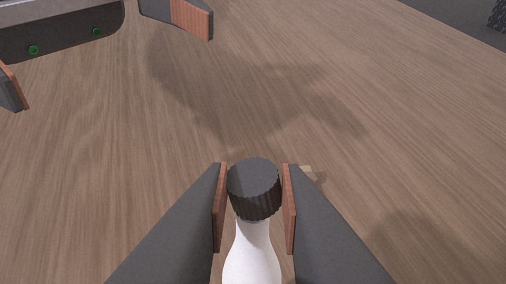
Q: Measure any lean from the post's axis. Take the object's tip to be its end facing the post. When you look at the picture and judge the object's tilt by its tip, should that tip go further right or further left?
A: The tip should go further left.

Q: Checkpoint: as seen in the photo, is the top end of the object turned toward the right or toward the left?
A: left

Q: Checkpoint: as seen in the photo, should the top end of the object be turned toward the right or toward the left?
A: right

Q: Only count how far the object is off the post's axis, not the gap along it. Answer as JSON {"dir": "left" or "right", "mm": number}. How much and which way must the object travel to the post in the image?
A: {"dir": "left", "mm": 2}
